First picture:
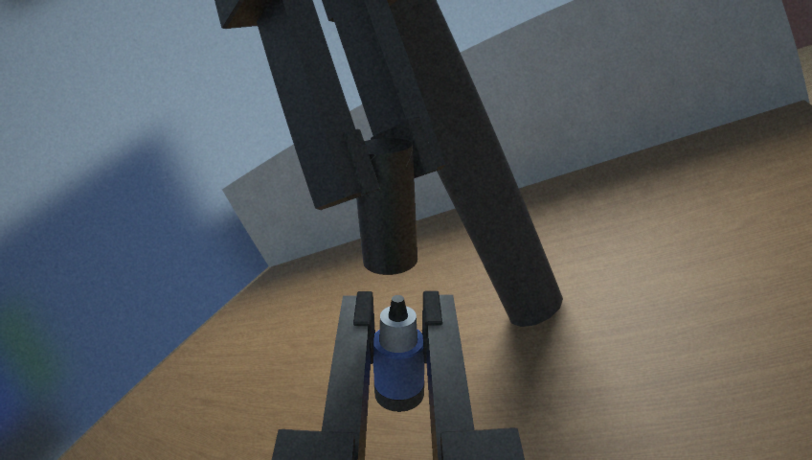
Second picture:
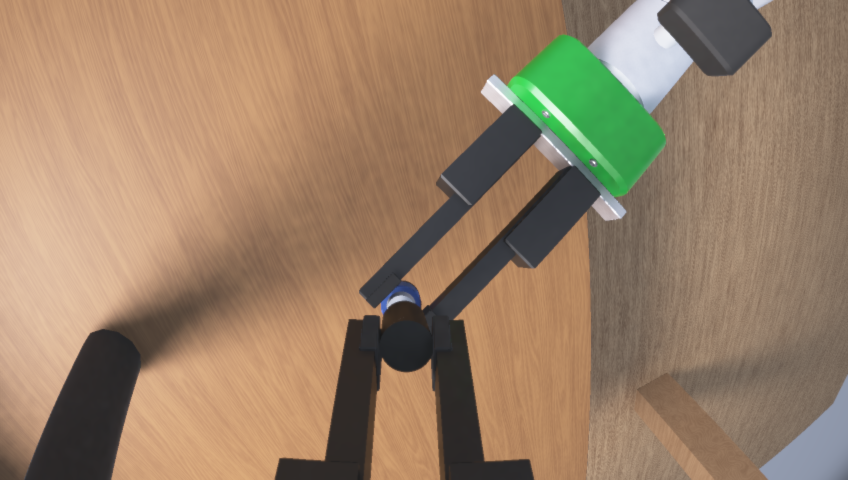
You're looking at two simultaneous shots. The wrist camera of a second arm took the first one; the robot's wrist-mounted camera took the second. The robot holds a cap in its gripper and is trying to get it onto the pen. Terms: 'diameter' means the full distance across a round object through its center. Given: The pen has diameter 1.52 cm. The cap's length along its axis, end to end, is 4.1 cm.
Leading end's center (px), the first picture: [390, 261]
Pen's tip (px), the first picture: [397, 298]
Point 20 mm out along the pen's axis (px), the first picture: [397, 251]
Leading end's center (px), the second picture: [403, 321]
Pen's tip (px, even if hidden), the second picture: [401, 311]
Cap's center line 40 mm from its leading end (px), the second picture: [406, 345]
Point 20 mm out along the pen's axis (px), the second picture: [400, 318]
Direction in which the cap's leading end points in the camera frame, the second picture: [-0.07, -0.04, 1.00]
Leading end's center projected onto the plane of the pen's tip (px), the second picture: [403, 316]
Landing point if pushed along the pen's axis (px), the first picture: [391, 297]
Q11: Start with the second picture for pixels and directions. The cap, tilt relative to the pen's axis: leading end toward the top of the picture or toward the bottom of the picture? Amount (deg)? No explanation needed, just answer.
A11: Up, 2.5 degrees
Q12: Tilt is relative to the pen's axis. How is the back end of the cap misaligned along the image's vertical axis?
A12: Tilted down
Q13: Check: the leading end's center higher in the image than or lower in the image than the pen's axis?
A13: Lower
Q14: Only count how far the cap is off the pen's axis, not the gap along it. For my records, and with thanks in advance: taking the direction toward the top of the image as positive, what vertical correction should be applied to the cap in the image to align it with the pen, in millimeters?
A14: +2.0 mm
